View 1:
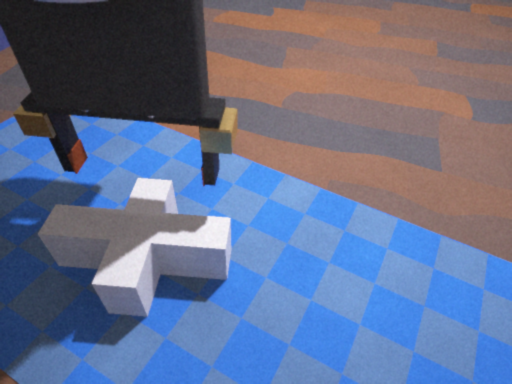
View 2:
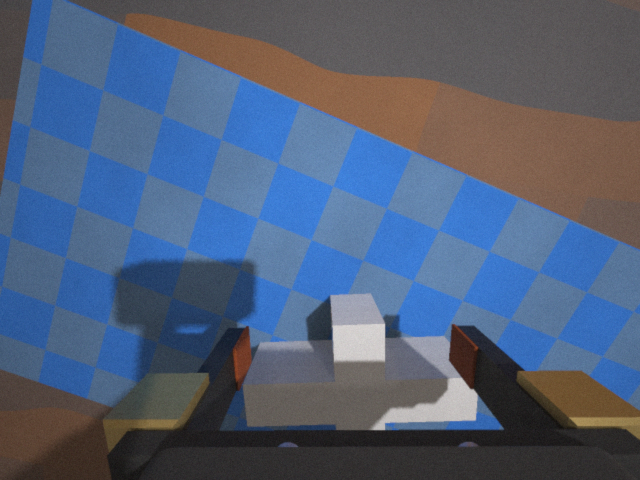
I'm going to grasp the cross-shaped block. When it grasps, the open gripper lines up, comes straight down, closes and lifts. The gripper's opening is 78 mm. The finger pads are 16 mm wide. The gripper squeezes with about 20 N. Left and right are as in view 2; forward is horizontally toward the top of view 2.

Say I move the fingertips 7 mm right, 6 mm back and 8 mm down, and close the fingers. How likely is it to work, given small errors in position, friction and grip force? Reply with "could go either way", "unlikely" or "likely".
could go either way

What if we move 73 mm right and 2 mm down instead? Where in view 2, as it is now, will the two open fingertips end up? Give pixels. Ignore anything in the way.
(435, 342) and (635, 341)

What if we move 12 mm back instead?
(252, 370) and (447, 369)

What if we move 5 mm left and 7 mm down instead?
(243, 334) and (429, 332)

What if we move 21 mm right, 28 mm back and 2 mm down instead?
(304, 402) and (492, 401)
